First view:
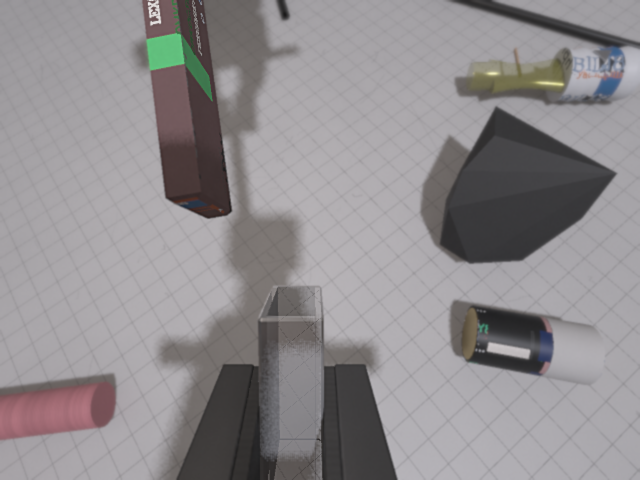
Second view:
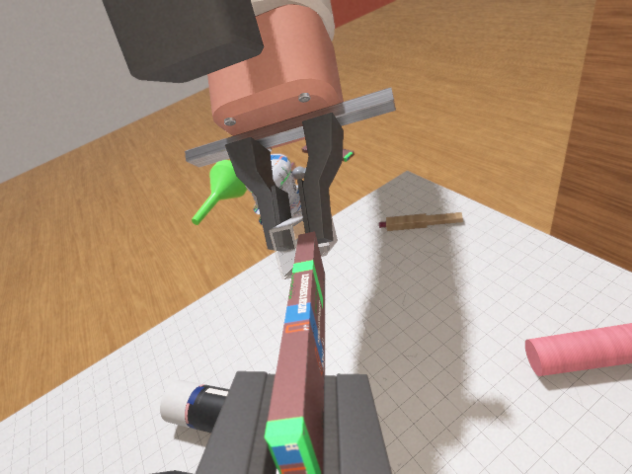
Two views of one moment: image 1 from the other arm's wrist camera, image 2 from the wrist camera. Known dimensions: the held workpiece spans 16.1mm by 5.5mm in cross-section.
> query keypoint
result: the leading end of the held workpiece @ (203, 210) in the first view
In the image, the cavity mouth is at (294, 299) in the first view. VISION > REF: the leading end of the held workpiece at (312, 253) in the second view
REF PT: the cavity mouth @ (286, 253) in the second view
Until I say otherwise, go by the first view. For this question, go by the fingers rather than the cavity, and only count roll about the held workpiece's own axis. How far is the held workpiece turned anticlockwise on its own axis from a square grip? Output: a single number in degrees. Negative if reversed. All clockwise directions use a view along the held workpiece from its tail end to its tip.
+13

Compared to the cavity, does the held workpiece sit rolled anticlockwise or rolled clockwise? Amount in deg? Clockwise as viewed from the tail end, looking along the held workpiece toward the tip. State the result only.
clockwise, 3 degrees

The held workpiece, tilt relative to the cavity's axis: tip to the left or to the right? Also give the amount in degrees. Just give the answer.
right, 7 degrees

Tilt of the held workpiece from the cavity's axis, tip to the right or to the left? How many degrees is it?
right, 7 degrees

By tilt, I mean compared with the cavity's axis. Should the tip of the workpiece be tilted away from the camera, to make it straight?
Yes

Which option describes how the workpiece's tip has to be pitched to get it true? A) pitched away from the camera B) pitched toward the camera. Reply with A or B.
A

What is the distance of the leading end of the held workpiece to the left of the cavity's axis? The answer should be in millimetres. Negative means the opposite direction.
+15.1

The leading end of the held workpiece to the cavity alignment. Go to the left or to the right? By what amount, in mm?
right, 15.1 mm

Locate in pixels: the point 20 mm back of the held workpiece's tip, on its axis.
(189, 99)

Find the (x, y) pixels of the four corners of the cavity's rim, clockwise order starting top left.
(277, 286), (315, 286), (315, 315), (266, 315)

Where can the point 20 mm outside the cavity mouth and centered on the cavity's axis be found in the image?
(293, 185)

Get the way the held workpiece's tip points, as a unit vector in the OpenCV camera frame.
[0.16, 0.98, -0.11]

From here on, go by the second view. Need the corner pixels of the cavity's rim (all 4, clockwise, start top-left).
(272, 232), (289, 228), (301, 273), (283, 276)

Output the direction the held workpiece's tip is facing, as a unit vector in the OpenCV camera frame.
[0.04, -0.40, 0.91]

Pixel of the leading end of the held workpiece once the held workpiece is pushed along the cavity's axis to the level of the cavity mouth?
(322, 242)

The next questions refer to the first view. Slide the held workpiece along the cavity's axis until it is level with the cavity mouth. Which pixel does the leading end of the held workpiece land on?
(207, 301)

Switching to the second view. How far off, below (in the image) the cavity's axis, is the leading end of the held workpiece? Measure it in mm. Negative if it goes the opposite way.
-5.0

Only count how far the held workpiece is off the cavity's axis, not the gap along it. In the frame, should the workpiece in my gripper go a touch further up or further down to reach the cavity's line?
down
